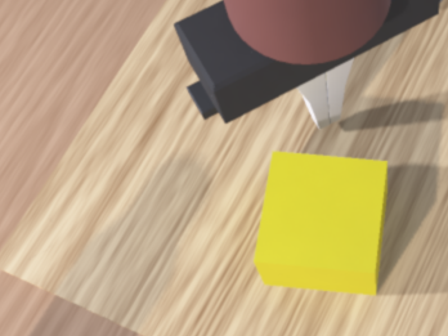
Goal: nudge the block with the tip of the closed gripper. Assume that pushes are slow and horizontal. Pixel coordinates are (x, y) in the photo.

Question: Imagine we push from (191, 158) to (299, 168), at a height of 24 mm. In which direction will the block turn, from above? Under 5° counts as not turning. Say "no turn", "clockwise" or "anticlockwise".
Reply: clockwise
